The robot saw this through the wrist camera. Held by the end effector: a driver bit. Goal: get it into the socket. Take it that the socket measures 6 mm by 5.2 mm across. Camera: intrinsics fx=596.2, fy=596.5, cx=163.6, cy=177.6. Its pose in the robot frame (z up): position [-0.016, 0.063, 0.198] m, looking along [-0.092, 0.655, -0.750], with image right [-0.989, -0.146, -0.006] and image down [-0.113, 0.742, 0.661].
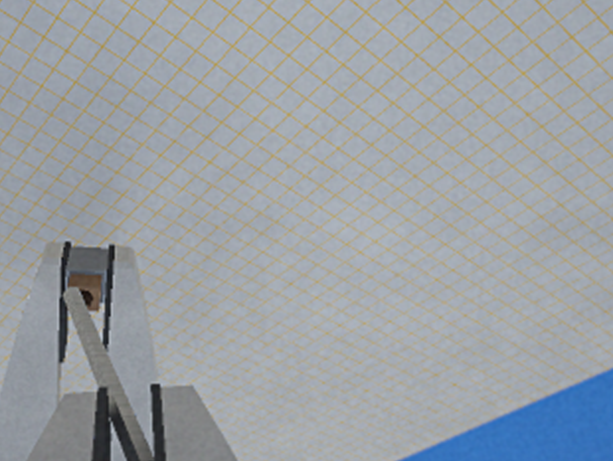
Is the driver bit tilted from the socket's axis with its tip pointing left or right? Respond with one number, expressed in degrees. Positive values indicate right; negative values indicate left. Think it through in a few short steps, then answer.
Tip at (71, 294)
50 mm back along its center line: (119, 409)
If it were straight, that would be at (48, 416)
The difference has a component of 69.7 px right
At about 5.01 px/mm, that's 69.7 / 5.01 = 13.9 mm
Its tail end leans asin(13.9 / 50) = 16° that way, so its tip points left
=> -16
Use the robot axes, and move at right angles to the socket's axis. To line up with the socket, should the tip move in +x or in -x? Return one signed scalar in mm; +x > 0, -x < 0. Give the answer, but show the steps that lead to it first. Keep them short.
Move right ≈ 3.6 mm, along [-1.00, 0.05, 0.02]
Move away from the camera ≈ 6.4 mm, along [0.06, 0.91, 0.41]
x: 3.6 × -1.0 + 6.4 × 0.06 = -3.2 mm
=> -3.2
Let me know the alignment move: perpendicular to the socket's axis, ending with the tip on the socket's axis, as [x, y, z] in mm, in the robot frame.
[-3.2, 6.0, 2.7]
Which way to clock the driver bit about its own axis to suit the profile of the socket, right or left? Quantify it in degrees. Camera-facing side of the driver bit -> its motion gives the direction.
Unclear from this view: probably between 12 deg left and 17 deg right. I'd look again from closer, or from another side.
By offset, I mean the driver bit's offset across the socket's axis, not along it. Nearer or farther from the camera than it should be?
nearer
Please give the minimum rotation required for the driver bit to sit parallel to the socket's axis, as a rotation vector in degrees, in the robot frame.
[-1, 15, 7]
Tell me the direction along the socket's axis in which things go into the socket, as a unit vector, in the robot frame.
[0.00, 0.41, -0.91]
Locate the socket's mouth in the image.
(83, 298)
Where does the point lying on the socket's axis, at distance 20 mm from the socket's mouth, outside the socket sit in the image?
(78, 335)
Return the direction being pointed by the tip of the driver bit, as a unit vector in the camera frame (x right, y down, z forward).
[-0.33, -0.29, 0.90]
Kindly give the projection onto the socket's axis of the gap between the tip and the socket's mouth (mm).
10.1 mm
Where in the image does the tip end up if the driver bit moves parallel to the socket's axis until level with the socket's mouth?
(74, 277)
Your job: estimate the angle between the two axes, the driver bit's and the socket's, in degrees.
16 deg
